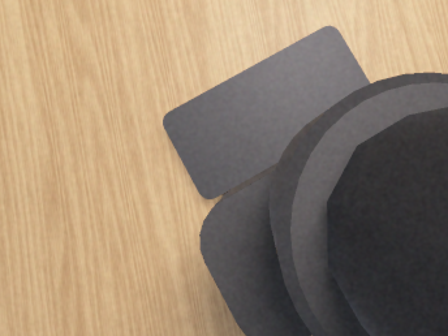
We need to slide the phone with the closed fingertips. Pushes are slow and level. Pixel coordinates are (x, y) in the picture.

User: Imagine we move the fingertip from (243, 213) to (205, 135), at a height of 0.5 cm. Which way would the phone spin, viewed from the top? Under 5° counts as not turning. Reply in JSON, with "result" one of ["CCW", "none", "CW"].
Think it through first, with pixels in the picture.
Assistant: In the picture, it goes mostly up.
The center of mass is at (270, 111).
The push's line passes left of the center of mass.
Pushing up, left of the center of mass, turns it clockwise.
Answer: {"result": "CW"}
